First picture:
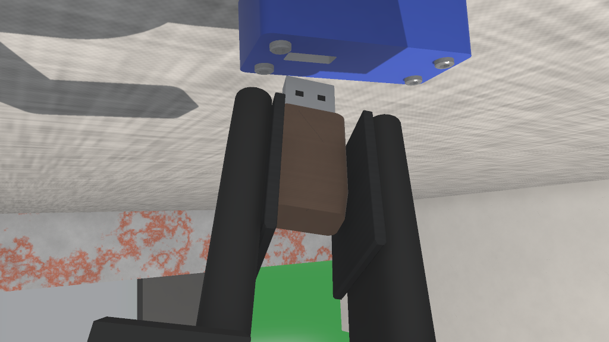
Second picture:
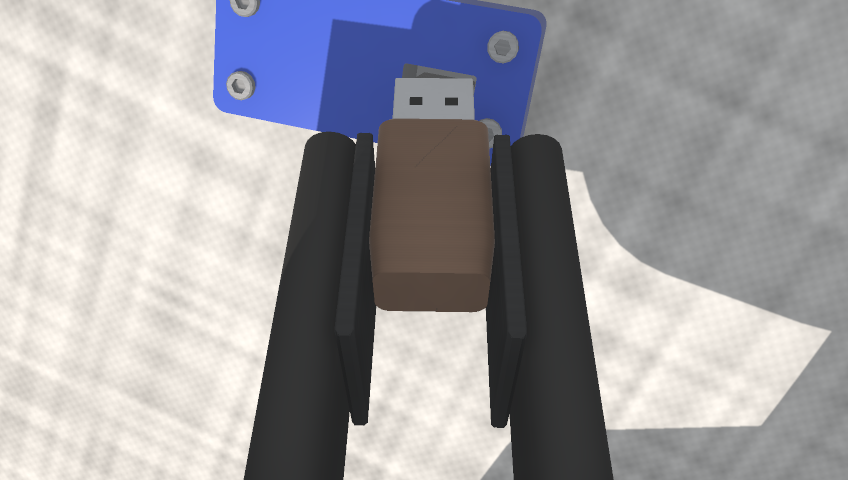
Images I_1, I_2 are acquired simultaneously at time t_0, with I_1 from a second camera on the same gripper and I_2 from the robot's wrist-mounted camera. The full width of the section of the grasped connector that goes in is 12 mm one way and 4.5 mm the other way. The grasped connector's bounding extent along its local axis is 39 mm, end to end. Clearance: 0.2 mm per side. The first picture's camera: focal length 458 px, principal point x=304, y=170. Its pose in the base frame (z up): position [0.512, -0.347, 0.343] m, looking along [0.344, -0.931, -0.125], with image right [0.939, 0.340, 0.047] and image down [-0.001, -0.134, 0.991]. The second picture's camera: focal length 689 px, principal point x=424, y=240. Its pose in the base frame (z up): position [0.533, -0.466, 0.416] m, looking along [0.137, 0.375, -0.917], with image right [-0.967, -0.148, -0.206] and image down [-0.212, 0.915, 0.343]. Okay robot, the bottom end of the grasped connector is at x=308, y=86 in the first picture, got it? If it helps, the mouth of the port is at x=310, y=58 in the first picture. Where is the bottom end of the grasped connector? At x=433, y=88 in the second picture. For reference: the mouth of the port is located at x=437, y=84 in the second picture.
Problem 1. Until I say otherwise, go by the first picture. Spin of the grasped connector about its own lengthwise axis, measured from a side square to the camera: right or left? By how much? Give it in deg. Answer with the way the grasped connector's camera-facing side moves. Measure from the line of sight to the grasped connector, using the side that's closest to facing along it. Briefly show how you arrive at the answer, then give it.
Across its tip, its midline runs from x=284, y=81 to x=331, y=91
Square to the camera, that would run from x=283, y=86 to x=332, y=87
So it's rolled about 14° right
Answer: Right, 14°
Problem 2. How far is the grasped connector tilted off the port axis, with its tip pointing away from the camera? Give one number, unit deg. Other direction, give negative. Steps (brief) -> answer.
If it were straight, the grasped connector would be seen about 72° from end-on
It's seen about 41° from end-on
Its rear end leans 72 - 41 = 31° closer to the camera, so its tip points farther from the camera
Answer: 31
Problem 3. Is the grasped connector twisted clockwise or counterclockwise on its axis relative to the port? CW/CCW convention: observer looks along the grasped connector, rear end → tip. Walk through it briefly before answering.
Across its tip, its midline runs from x=284, y=81 to x=331, y=91
Matched to the port, that would run from x=284, y=80 to x=331, y=93
So it's rolled about 5° counterclockwise
Answer: Counterclockwise
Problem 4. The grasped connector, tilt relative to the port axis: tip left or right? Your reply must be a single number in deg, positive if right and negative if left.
2
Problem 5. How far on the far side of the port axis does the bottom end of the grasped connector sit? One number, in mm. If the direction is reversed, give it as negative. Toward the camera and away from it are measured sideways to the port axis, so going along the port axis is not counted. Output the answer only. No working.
0.1
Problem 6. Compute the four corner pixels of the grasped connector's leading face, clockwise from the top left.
x=286, y=74, x=334, y=84, x=329, y=98, x=282, y=88
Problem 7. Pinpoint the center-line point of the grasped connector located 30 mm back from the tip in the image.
x=306, y=184
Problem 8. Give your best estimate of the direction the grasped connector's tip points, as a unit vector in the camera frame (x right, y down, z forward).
[0.02, -0.78, 0.63]
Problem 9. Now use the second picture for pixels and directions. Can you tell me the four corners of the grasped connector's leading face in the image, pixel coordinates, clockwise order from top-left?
x=395, y=76, x=473, y=77, x=471, y=100, x=396, y=99
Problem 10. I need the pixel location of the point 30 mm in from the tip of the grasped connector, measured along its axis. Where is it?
x=431, y=237
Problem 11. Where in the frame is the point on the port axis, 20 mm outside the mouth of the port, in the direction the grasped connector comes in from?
x=411, y=104
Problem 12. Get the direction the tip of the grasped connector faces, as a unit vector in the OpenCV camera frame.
[0.02, -0.78, 0.63]
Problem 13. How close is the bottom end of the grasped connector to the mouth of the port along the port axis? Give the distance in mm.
7.1 mm
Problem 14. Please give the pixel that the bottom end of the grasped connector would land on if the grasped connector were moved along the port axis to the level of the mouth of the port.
x=442, y=82
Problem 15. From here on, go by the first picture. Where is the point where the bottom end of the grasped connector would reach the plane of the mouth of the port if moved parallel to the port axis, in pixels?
x=306, y=58
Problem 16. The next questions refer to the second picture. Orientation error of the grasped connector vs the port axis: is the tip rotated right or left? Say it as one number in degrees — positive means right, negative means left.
-9
